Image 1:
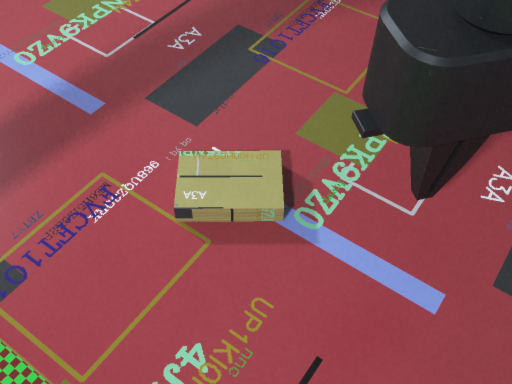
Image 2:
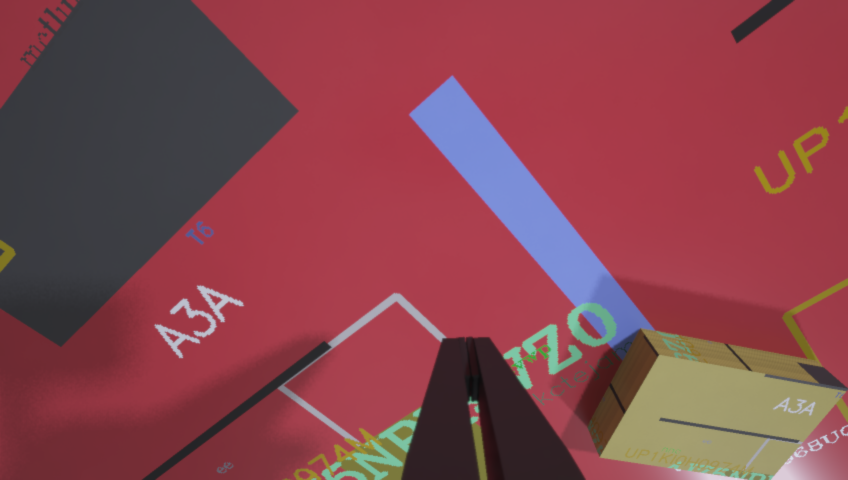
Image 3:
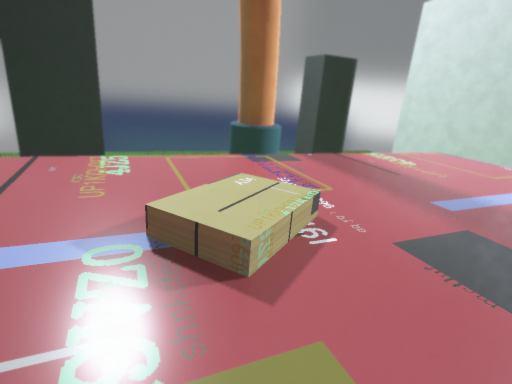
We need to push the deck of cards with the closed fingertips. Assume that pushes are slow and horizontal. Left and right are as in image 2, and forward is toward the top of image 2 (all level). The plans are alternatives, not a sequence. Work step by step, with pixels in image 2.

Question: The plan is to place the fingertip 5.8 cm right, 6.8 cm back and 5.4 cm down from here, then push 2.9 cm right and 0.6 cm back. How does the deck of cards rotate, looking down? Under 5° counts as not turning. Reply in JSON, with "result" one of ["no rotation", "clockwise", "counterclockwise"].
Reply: Center of mass: (707, 409)
Path: (582, 388) to (645, 399)
The line of the push goes through the center of mass.
That leaves almost no lever to turn it.
Answer: {"result": "no rotation"}

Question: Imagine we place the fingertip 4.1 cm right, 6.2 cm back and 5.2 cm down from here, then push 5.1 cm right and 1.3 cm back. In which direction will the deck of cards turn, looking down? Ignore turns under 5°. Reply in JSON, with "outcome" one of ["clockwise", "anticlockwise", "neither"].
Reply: Center of mass: (707, 409)
Path: (545, 383) to (660, 404)
The line of the push goes through the center of mass.
That leaves almost no lever to turn it.
Answer: {"outcome": "neither"}

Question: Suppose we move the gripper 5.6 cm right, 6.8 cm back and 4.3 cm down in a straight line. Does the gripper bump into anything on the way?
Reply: Path of the gripper's tip: (465, 348) to (584, 409)
Height above the table: 6.3 cm to 1.9 cm
Nothing is in the way.
Answer: No.
